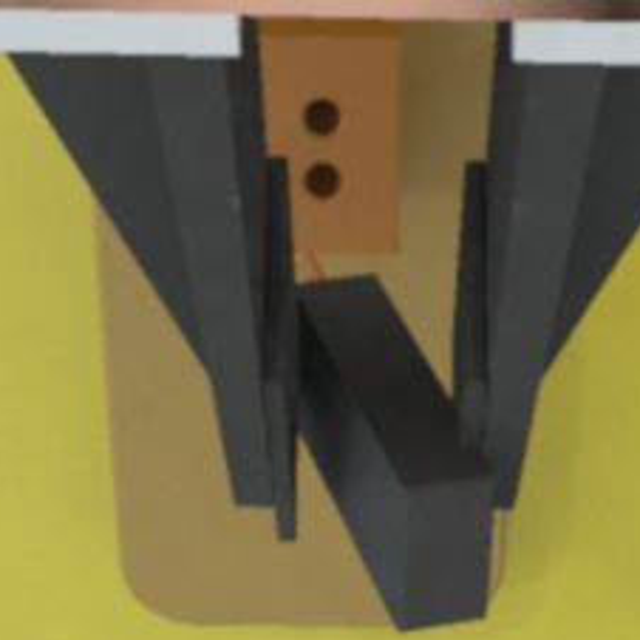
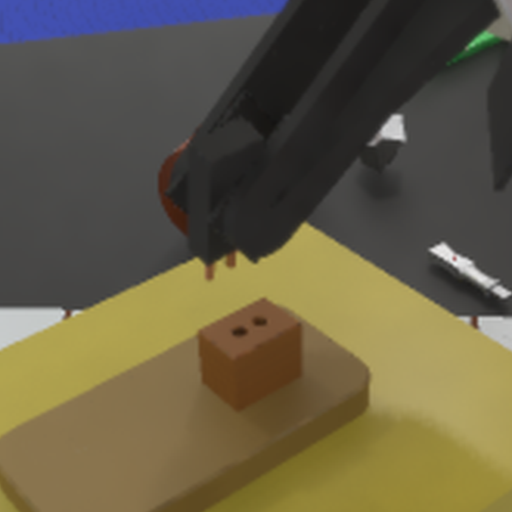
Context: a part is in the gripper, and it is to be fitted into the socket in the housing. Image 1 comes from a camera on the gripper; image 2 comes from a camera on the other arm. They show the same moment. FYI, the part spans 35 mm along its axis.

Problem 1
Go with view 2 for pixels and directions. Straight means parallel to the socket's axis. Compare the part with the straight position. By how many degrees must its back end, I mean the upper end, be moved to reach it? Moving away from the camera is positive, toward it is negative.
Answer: +17°

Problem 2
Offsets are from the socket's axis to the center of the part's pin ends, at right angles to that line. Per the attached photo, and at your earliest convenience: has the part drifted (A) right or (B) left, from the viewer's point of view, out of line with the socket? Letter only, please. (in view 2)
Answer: B

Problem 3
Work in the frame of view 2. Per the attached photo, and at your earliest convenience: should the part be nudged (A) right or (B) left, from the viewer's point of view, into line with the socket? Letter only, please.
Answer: A

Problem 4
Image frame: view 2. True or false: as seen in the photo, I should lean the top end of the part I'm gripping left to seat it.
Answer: True

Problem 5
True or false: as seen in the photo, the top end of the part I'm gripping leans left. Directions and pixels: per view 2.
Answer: False

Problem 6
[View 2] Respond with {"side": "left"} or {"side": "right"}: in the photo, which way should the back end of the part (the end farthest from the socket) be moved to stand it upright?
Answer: {"side": "left"}

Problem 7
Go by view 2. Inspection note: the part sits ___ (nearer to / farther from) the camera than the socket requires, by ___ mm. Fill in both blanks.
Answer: Nearer to, 2.2 mm

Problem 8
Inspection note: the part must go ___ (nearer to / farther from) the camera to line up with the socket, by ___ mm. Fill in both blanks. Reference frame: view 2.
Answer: Farther from, 2.2 mm

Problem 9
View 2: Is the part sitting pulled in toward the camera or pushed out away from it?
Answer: Pulled in toward the camera, 2.2 mm.
